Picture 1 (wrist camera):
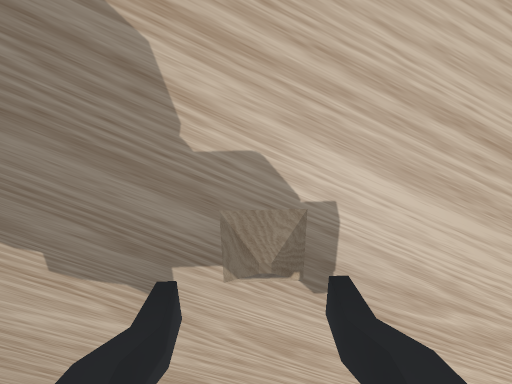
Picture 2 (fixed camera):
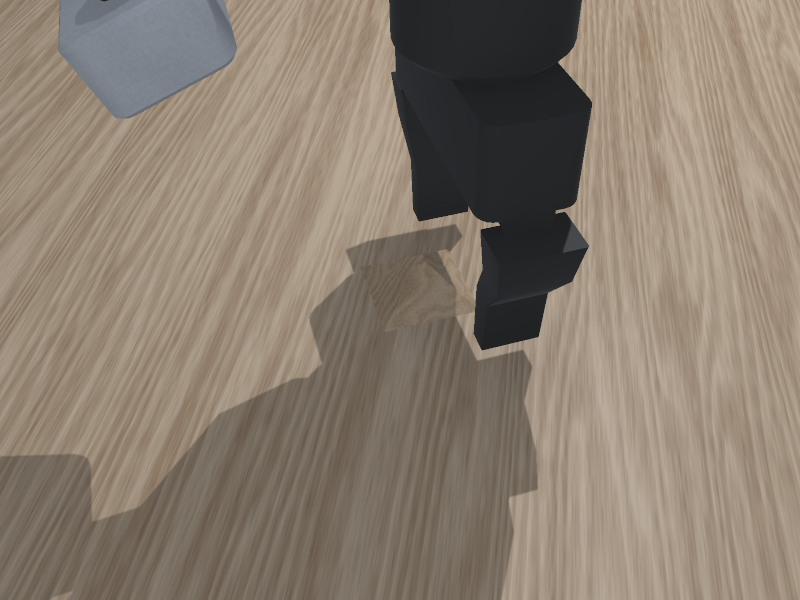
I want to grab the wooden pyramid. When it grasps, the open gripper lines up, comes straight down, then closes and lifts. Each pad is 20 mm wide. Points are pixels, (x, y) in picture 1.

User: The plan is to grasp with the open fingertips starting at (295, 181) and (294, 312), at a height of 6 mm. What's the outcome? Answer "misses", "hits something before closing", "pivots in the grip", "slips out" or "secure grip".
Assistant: slips out
